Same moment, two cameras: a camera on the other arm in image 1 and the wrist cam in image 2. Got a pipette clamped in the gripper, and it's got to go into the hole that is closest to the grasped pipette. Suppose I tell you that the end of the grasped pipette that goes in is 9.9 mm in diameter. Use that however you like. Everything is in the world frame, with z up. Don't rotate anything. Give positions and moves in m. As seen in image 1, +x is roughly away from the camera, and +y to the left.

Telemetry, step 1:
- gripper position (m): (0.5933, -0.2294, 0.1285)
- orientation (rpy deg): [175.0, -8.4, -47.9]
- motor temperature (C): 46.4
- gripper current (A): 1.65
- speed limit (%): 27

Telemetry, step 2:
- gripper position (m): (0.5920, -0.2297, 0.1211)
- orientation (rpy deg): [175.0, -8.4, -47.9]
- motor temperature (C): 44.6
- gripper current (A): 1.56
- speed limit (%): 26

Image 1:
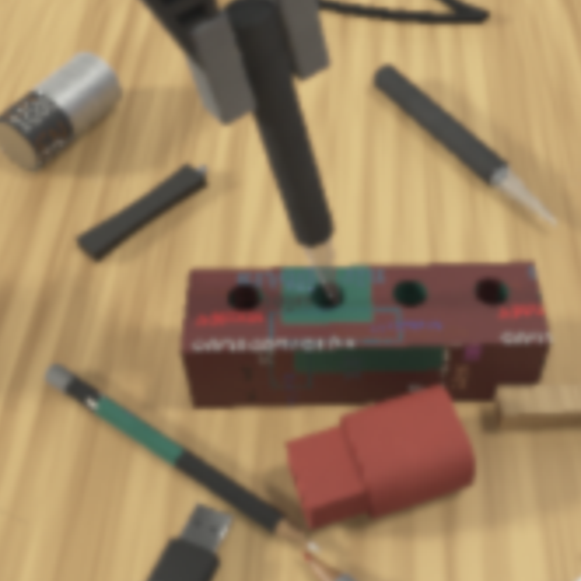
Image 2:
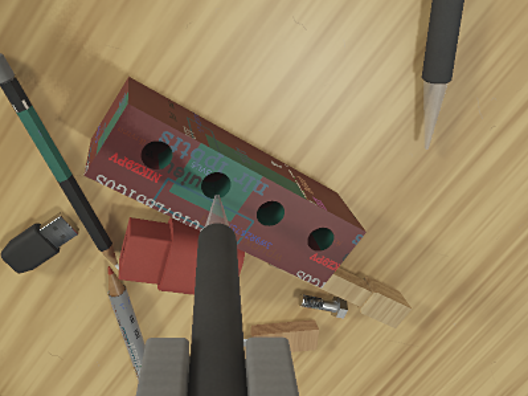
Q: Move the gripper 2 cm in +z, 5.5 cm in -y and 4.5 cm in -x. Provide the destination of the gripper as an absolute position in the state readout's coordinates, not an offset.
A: (0.5470, -0.2847, 0.1411)

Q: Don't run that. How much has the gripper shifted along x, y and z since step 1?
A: (-0.0013, -0.0003, -0.0074)
